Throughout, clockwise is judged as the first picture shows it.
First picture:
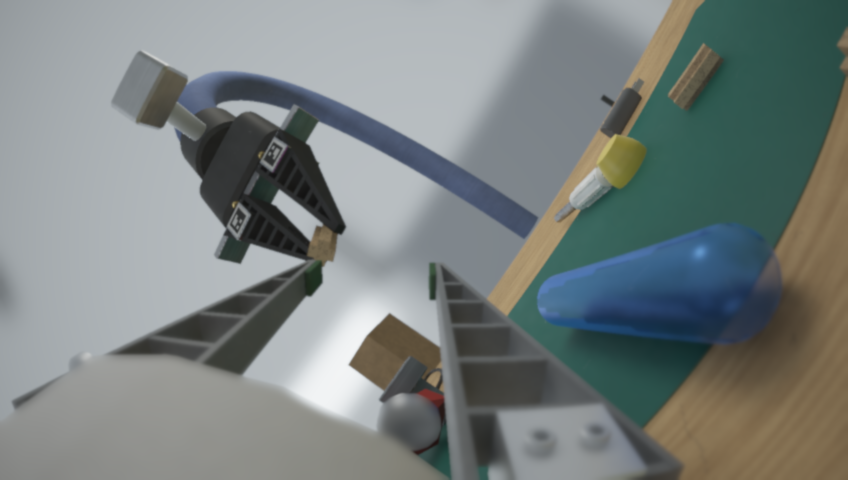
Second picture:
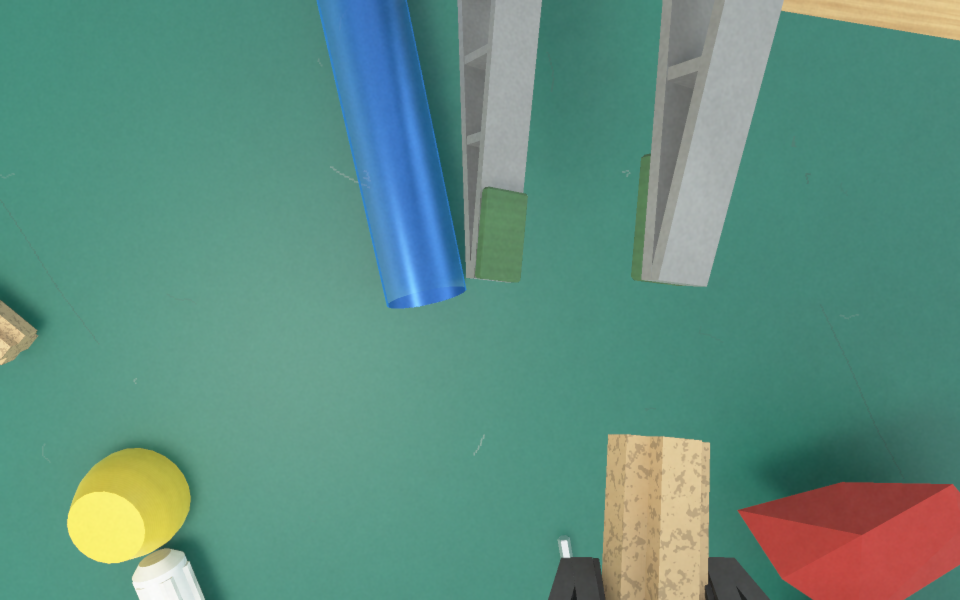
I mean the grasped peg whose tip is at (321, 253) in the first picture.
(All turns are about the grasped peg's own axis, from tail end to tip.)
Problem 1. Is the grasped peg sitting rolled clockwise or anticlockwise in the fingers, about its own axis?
Anticlockwise
